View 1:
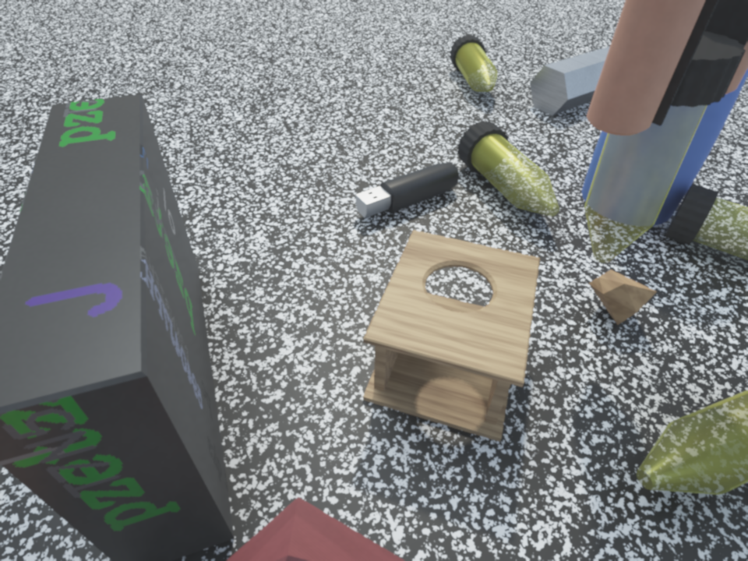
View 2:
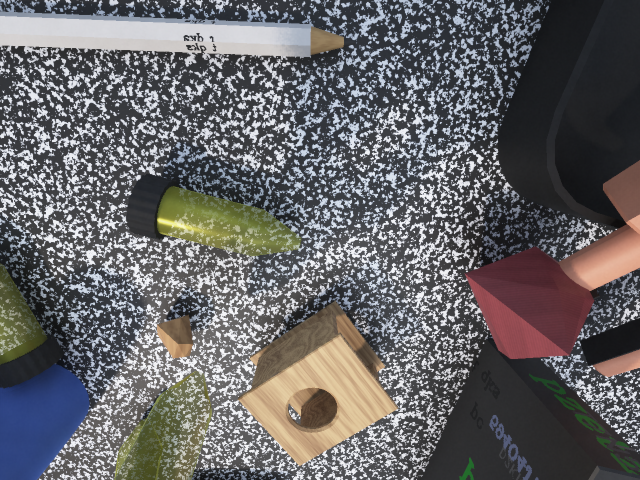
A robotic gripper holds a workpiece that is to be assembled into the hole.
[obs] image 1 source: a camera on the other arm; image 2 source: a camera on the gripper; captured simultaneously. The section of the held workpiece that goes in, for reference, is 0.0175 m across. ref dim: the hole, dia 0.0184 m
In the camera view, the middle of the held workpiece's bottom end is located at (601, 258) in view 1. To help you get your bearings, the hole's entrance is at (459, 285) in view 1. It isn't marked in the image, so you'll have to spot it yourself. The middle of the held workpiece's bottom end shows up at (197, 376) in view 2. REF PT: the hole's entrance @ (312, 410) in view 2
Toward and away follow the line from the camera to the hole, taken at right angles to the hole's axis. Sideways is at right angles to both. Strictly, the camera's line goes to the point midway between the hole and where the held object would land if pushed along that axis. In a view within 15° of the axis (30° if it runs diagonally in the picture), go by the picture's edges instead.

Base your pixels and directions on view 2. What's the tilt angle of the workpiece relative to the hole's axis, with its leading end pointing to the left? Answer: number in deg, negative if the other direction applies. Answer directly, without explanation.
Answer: 2

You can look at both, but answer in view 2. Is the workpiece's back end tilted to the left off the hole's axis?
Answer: no

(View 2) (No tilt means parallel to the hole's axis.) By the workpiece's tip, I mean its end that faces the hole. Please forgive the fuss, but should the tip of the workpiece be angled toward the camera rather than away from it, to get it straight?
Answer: No

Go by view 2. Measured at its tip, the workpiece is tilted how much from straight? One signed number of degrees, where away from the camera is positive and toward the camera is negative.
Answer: -2°

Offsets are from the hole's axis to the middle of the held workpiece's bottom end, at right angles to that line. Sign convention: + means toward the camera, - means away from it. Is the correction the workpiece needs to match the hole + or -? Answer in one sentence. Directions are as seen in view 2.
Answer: The correction is -.
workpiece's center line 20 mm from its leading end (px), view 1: (624, 198)
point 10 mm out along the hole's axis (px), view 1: (465, 257)
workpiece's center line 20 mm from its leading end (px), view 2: (178, 421)
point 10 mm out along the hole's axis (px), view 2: (312, 431)
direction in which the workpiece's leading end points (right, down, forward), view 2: [-0.04, -0.31, 0.95]
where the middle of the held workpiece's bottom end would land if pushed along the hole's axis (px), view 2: (198, 373)
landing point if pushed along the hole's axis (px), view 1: (600, 261)
